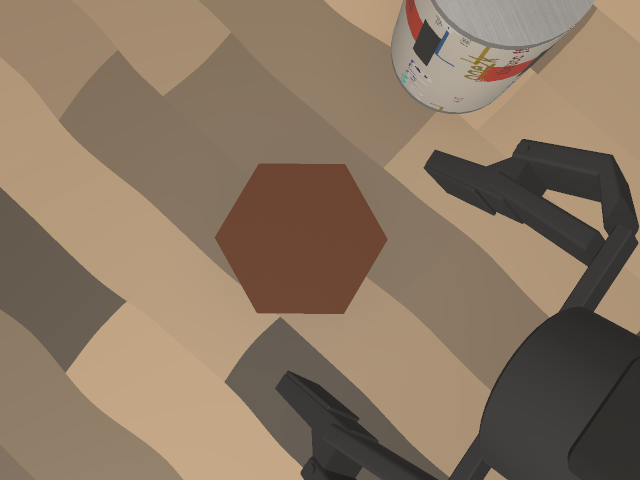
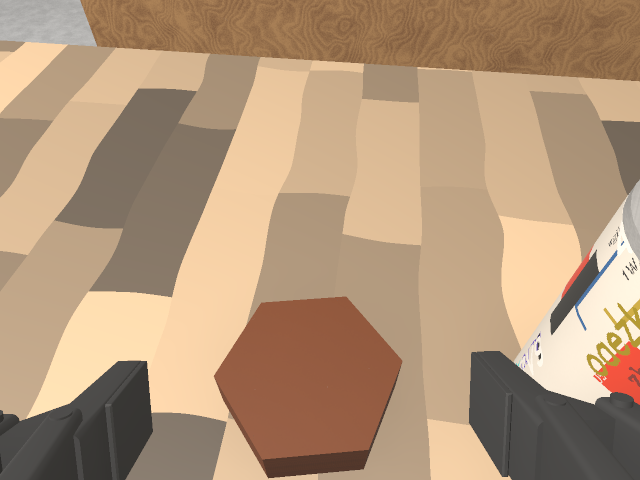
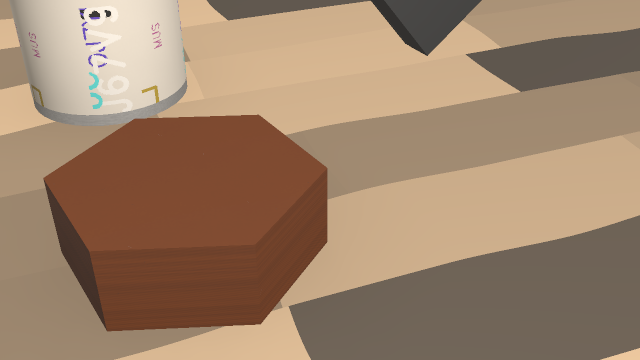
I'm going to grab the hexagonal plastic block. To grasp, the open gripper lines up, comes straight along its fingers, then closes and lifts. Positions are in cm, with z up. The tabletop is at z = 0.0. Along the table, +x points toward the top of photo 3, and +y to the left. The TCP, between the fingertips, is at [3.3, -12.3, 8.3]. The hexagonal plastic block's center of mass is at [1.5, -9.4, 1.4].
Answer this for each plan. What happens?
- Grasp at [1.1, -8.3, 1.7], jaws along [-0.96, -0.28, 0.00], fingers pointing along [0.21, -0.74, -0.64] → It's held firmly, and lifts cleanly.
